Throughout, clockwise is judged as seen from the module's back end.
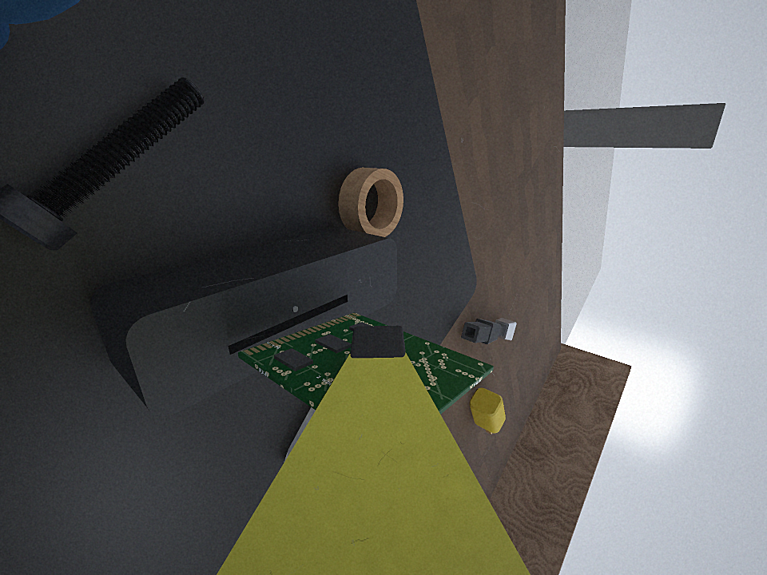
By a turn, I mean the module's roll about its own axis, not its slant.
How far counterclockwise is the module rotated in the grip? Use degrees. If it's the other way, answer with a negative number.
-6
